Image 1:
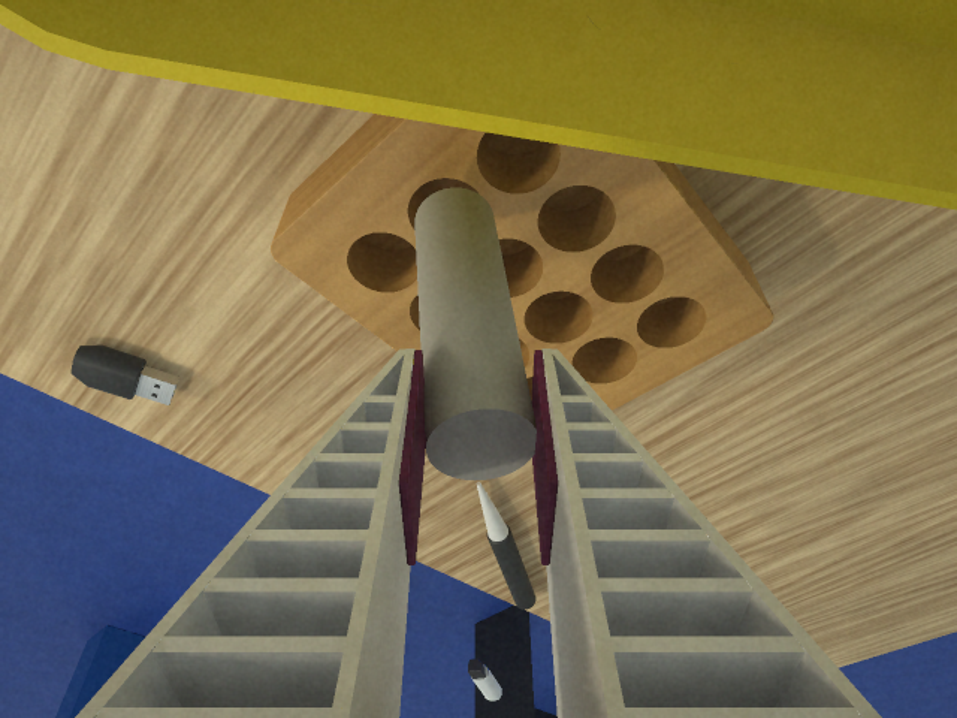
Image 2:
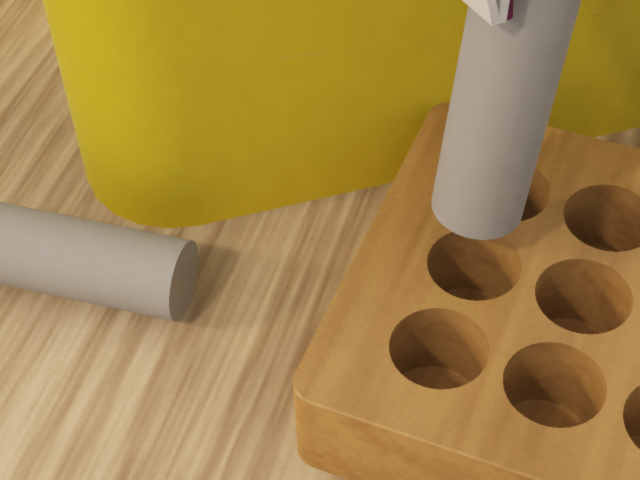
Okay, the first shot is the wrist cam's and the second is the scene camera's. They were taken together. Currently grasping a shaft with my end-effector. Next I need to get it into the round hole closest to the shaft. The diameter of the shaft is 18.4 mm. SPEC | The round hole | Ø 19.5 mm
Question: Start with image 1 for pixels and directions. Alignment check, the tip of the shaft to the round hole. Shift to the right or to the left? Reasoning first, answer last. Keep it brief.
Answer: Tip at (454, 223), round hole at (447, 213)
Gap along the axis ≈ 11.5 mm
Pushed straight in, it lands at (455, 196)
Its miss has a component of 7.9 px to the right
Scale that way ≈ 4.08 px/mm
Offset = 7.9 / 4.08 = 1.9 mm
=> Left
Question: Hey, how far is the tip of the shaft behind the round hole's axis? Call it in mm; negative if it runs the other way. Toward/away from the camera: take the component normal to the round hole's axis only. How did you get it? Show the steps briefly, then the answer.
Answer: Image 1: tip at (454, 223), round hole at (447, 213)
Image 2: tip at (476, 207), round hole at (474, 263)
Let g be the gap along the axis, d the offset away from image 1's camera, and s the offset to the right in image 1
s ≈ 1.9 mm
In image 1 it looks 2.0 mm out along the axis: 0.53 g + 0.85 d - 0.01 s = 2.0
In image 2 it looks 11.4 mm out along the axis: 0.65 g - 0.64 d + 0.4 s = 11.4
Solving: g = 11.6 mm, d = -4.9 mm
=> -4.9
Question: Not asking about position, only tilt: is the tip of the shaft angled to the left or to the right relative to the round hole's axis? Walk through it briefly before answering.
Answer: Tip at (454, 223)
50 mm back along its center line: (474, 378)
If it were straight, that would be at (447, 378)
The difference has a component of 26.5 px to the right
At about 5.62 px/mm, that's 26.5 / 5.62 = 4.7 mm
Its rear end leans asin(4.7 / 50) = 5° that way, so its tip points to the left
=> Left
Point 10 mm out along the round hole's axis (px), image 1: (445, 236)
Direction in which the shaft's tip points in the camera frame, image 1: [-0.09, -0.69, 0.71]
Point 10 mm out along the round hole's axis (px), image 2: (478, 231)
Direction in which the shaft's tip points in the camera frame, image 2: [-0.06, 0.69, 0.72]
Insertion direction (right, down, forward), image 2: [0.02, 0.66, 0.75]
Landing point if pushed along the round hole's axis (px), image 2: (472, 244)
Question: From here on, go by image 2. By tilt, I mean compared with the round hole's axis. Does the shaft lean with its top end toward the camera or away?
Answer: away
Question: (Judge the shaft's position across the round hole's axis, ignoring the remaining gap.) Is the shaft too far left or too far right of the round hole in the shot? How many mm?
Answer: Left, 0.9 mm
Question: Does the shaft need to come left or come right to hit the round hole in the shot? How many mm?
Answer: Right, 0.9 mm
